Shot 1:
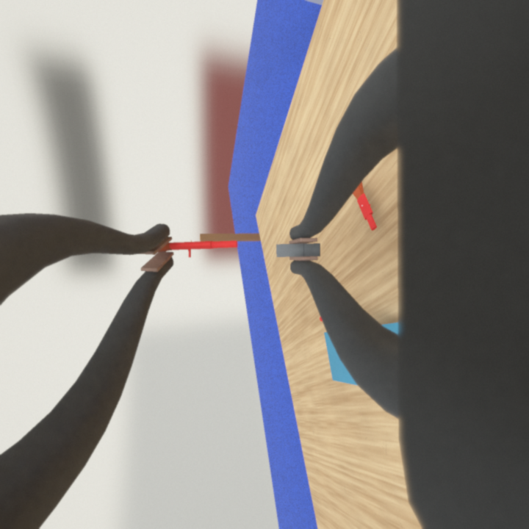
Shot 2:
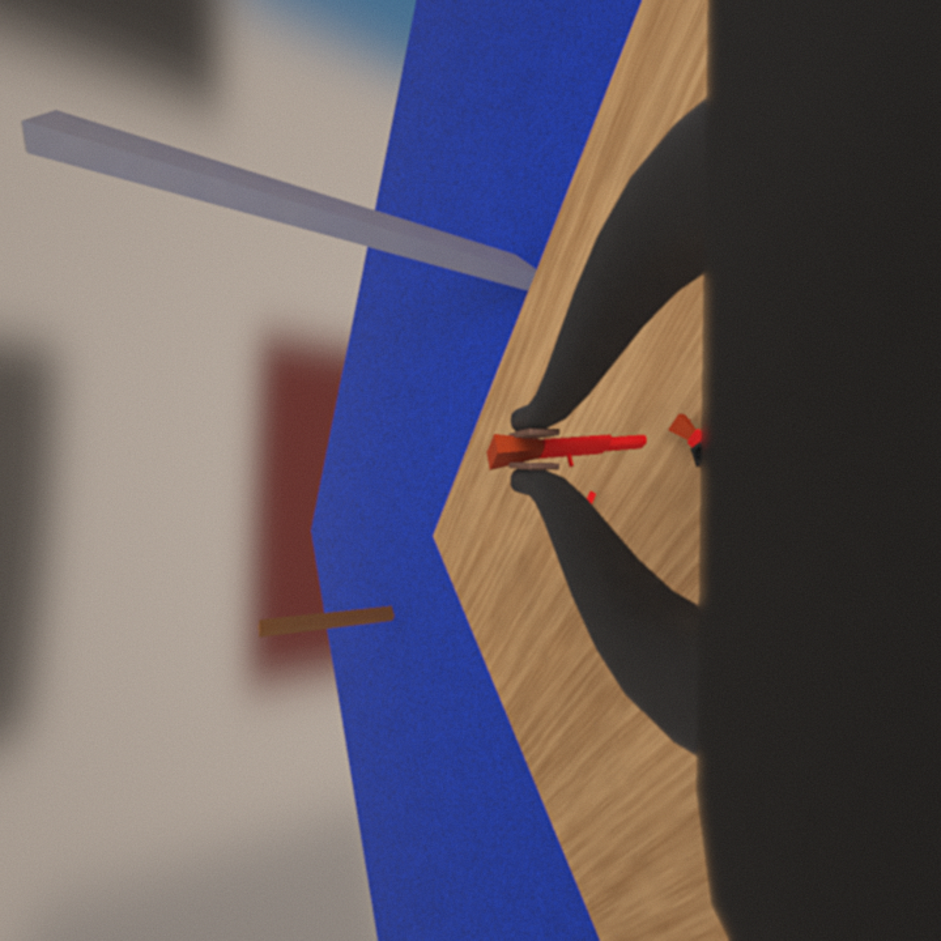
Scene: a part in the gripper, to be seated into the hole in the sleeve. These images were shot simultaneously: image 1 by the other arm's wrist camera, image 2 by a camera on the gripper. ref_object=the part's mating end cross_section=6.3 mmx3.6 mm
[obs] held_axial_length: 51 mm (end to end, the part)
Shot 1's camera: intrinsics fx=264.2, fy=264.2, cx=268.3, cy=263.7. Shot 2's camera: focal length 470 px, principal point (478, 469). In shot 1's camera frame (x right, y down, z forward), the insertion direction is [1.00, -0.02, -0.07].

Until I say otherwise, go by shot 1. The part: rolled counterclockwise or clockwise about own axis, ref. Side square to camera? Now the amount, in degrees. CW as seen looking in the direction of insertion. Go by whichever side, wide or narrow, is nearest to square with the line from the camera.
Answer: Hard to tell from this view: probably between 6° clockwise and 36° counterclockwise. A closer look or another angle would help.
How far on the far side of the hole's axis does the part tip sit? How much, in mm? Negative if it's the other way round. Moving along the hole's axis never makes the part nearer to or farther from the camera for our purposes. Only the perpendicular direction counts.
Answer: -3.7
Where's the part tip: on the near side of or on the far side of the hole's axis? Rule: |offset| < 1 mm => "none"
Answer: near side
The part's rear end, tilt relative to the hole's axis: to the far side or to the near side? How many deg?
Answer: near side, 3°
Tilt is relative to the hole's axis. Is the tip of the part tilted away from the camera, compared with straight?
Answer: Yes
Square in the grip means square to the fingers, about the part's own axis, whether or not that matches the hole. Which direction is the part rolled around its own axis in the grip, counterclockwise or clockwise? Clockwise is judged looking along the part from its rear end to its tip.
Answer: counterclockwise
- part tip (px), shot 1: (236, 244)
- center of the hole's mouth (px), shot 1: (276, 250)
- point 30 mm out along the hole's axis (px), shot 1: (224, 251)
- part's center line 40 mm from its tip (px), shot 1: (166, 246)
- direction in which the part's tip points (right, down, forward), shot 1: [1.00, -0.03, -0.01]
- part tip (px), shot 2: (642, 441)
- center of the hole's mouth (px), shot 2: (700, 452)
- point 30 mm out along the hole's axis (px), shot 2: (618, 459)
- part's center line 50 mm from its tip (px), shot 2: (496, 452)
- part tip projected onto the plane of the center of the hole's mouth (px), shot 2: (703, 436)
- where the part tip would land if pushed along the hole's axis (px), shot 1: (276, 243)
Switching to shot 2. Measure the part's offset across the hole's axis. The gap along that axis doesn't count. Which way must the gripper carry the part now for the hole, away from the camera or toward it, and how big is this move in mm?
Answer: Away from the camera, 2.0 mm.
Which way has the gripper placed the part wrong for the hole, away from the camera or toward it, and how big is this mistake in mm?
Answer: Toward the camera, 2.0 mm.
